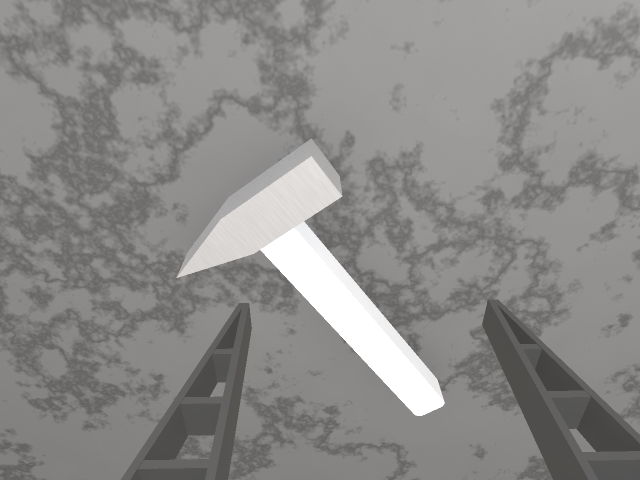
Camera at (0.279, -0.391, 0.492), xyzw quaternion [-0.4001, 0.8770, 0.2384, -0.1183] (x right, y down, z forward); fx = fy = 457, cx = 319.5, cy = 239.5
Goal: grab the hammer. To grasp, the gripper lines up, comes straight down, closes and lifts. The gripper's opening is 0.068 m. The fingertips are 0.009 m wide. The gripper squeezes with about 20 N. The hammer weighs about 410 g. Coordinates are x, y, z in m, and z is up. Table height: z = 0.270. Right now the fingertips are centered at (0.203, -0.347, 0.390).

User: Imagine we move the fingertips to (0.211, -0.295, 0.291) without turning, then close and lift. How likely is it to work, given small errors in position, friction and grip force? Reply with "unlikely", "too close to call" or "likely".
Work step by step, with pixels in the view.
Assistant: Open fingertips: (189, 231) and (324, 229)
Their height above the table: 0.021 m
Way in: clear.
The fingers overlap it by 0.004 m from their tips.
Width at the pads: 0.046 m
Once gripped, the pads press on it about 10° from head-on.
Weight: about 410 g
Center of mass: (276, 222), 0.014 m horizontally from the middle of where it's gripped
The pads can hold that.
Answer: likely

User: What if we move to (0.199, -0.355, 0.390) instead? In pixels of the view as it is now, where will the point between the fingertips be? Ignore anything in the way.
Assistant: (397, 307)

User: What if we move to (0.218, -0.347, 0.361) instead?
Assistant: (330, 230)
